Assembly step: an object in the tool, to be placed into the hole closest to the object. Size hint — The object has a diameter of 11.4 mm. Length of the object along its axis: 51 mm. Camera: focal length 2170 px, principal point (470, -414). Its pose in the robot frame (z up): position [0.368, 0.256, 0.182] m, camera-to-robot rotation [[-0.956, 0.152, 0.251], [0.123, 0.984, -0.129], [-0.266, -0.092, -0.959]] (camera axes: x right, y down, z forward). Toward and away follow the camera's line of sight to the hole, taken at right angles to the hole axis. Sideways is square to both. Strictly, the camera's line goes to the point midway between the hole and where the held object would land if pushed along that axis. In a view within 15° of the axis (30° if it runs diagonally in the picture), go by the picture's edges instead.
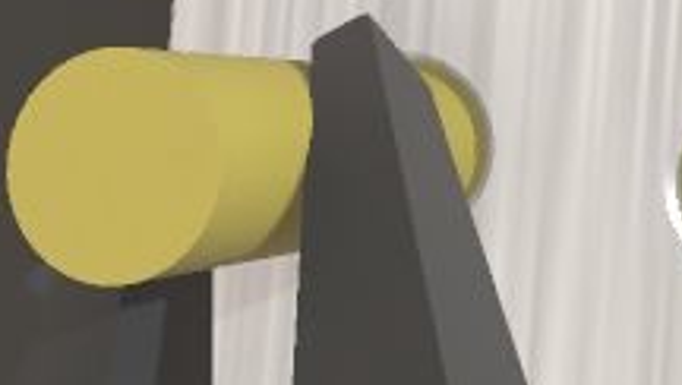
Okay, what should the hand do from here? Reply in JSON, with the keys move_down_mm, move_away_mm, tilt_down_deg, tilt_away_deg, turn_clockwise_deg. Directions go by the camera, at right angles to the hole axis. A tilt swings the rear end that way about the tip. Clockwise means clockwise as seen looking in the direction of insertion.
{"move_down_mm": -0.1, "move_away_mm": 0.0, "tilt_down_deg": 6, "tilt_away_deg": 5, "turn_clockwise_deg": 0}
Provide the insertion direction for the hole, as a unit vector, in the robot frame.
[0.00, 0.00, -1.00]
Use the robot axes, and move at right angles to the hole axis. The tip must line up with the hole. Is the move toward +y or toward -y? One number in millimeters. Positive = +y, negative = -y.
-0.1
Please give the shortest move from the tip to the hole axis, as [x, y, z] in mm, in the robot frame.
[0.0, -0.1, 0.0]
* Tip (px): (398, 149)
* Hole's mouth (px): (407, 143)
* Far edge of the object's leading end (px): (329, 184)
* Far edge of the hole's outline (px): (339, 178)
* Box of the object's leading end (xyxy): [322, 68, 475, 232]
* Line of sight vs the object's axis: 16 deg
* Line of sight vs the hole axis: 19 deg
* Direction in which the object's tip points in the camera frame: [0.24, 0.23, 0.94]
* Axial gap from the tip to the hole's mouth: 2.3 mm
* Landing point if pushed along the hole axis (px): (408, 144)
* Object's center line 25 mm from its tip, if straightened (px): (275, 214)
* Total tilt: 8 deg
